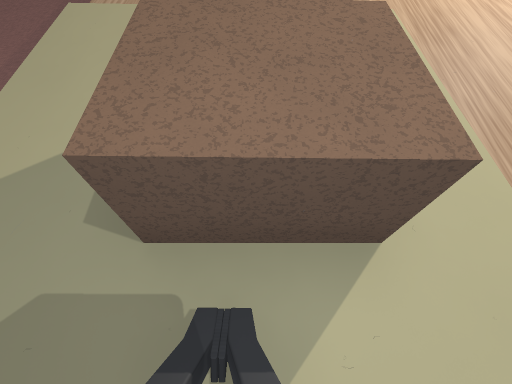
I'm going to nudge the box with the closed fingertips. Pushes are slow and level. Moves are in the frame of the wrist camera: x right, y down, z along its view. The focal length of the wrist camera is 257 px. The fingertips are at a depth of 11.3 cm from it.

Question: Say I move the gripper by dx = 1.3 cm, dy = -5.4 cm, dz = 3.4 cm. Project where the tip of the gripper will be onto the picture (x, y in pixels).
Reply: [254, 195]

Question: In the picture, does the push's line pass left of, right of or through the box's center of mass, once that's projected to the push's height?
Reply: Through it

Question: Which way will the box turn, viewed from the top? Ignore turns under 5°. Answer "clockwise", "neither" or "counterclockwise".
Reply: neither

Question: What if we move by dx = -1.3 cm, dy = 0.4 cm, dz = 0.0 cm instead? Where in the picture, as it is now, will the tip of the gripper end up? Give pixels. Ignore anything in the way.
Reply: [195, 326]

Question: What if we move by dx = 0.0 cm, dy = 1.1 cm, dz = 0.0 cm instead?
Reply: [224, 344]
